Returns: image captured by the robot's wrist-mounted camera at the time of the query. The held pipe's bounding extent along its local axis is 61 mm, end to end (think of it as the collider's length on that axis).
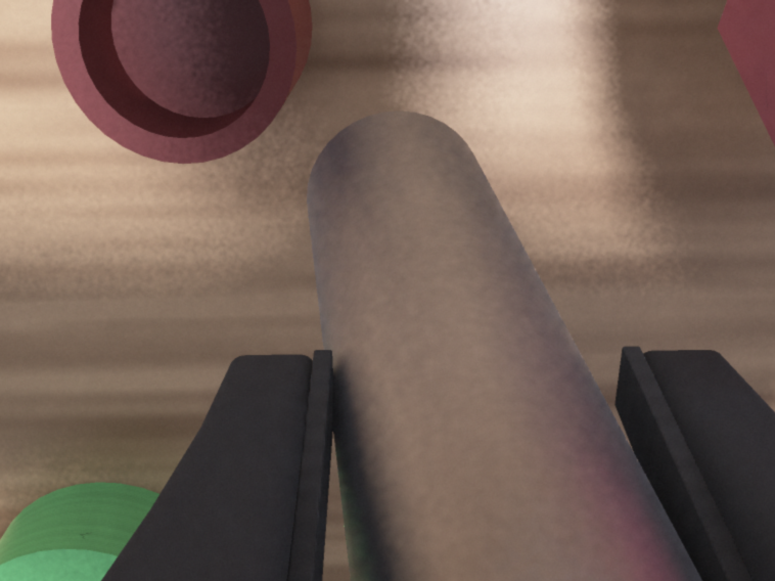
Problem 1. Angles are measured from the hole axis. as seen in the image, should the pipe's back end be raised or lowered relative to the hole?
it should be raised.
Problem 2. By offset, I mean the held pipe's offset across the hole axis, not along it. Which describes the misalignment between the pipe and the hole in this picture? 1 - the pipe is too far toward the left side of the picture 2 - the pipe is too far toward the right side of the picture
2
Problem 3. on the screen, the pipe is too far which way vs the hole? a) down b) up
a
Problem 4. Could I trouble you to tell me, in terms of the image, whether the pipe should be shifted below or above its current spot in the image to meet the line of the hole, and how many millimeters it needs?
Above, 14 mm
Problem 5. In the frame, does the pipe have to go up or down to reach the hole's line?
It has to go up in the frame.
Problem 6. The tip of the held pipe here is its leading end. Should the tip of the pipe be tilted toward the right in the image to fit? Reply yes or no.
yes
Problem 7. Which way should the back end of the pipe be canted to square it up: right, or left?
It should be canted left.
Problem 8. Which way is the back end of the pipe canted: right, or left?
It's canted right.
